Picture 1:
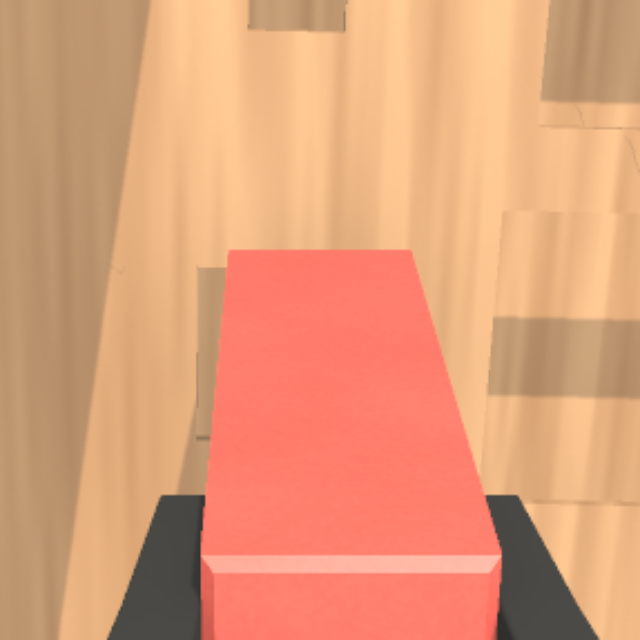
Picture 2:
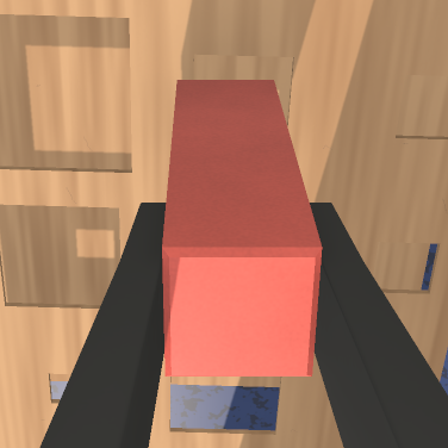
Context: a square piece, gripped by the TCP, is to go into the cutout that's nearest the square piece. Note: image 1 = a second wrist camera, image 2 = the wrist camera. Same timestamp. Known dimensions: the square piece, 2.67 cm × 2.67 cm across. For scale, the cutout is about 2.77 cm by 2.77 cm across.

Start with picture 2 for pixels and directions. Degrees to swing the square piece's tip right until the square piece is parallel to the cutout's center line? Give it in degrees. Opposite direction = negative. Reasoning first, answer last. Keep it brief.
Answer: Tip at (224, 124)
50 mm back along its center line: (230, 199)
If it were straight, that would be at (228, 212)
The difference has a component of 3.4 px right
At about 4.38 px/mm, that's 3.4 / 4.38 = 0.8 mm
Its rear end leans asin(0.8 / 50) = 1° that way, so its tip points left
Final answer: 1
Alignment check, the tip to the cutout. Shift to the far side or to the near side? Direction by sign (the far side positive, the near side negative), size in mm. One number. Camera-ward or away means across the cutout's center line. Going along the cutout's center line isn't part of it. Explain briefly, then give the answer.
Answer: Picture 2: tip at (224, 124), cutout at (241, 102)
Picture 1: tip at (318, 333), cutout at (286, 357)
Let g be the gap along the axis, d the offset away from picture 2's camera, and s the offset to the right in picture 2
s ≈ -5.1 mm
In picture 2 it looks 5.6 mm out along the axis: 0.38 g + 0.93 d + 0.03 s = 5.6
In picture 1 it looks -3.2 mm out along the axis: 0.28 g - 0.96 d + 0.01 s = -3.2
Solving: g = 4.1 mm, d = 4.5 mm
Final answer: -4.5
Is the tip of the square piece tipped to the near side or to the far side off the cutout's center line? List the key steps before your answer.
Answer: Tip at (224, 124)
50 mm back along its center line: (230, 199)
If it were straight, that would be at (228, 212)
The difference has a component of 12.6 px to the near side
At about 3.81 px/mm, that's 12.6 / 3.81 = 3.3 mm
Its rear end leans asin(3.3 / 50) = 4° that way, so its tip points to the far side
Final answer: Far side
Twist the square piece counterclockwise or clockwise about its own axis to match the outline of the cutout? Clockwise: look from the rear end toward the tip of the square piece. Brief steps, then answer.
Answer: Across its tip, its midline runs from (181, 124) to (267, 124)
Matched to the cutout, that would run from (181, 123) to (267, 125)
So it's rolled about 2° counterclockwise
Final answer: Clockwise
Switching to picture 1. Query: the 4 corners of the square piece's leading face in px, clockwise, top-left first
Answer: (236, 255), (401, 255), (395, 408), (238, 408)
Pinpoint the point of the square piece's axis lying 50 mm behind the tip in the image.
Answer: (329, 471)
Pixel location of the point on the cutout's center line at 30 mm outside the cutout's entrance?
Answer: (290, 419)
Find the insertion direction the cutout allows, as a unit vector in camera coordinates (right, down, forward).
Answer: [-0.01, -0.38, 0.93]
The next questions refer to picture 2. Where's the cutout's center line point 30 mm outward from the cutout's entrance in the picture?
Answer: (245, 147)
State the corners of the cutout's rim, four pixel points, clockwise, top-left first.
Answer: (194, 54), (294, 57), (286, 148), (191, 145)
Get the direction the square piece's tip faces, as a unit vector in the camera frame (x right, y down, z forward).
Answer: [0.00, -0.44, 0.90]
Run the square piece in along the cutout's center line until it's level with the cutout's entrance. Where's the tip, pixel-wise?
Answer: (224, 118)
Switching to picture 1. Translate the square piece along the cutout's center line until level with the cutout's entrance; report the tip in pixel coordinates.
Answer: (317, 326)
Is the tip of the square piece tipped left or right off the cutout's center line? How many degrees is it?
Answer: Right, 1°
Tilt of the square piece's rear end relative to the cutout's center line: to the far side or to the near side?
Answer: Far side
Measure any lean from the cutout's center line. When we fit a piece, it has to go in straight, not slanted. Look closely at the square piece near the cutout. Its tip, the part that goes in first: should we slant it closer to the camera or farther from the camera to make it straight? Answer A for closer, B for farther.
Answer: B
